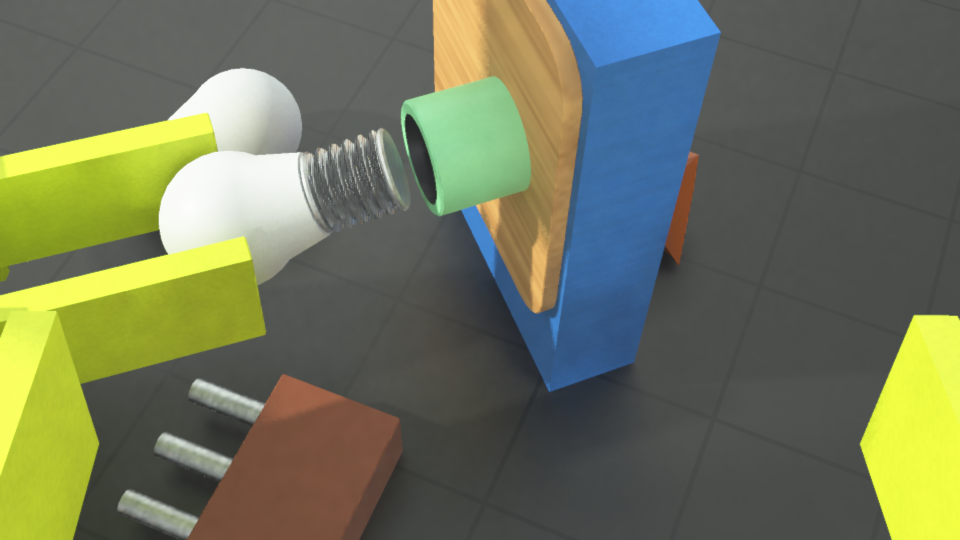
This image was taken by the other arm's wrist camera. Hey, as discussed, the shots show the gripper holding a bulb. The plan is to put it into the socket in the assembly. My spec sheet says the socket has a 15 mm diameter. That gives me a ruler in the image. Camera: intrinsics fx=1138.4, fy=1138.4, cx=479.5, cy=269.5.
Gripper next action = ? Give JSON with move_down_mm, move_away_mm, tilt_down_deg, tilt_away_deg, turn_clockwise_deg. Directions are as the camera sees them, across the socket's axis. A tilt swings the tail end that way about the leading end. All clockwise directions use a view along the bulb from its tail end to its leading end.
{"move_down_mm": -0.3, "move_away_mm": -0.9, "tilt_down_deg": -1, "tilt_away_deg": -21, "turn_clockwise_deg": 0}
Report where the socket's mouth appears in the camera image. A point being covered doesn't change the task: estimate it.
(420, 159)
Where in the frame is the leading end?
(396, 168)
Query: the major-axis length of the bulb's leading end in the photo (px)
85
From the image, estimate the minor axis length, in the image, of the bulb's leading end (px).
15
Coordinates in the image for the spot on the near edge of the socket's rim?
(429, 156)
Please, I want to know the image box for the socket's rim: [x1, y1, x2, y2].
[404, 113, 436, 204]
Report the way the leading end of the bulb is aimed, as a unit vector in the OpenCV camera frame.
[0.95, -0.29, -0.13]
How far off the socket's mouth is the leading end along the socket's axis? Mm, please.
3.9 mm
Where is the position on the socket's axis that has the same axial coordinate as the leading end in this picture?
(397, 166)
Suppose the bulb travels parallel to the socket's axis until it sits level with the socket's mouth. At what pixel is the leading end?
(419, 161)
